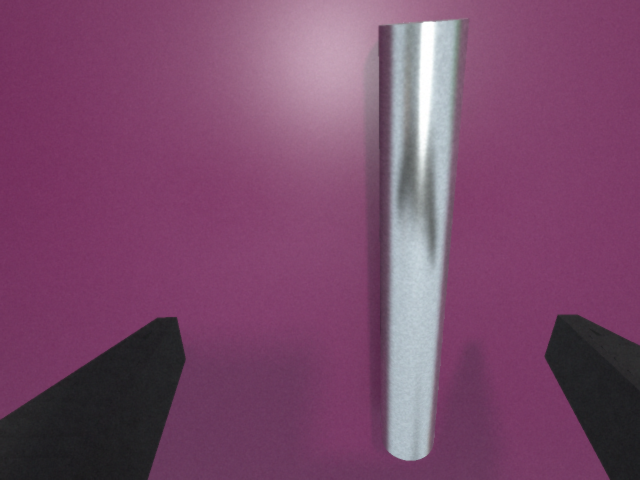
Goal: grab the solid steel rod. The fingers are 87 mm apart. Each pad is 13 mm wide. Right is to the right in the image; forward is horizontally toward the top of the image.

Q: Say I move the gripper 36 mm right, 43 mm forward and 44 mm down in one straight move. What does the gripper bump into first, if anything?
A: The table

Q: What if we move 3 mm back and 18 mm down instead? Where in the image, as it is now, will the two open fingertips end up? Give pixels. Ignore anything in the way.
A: (202, 303) and (516, 300)
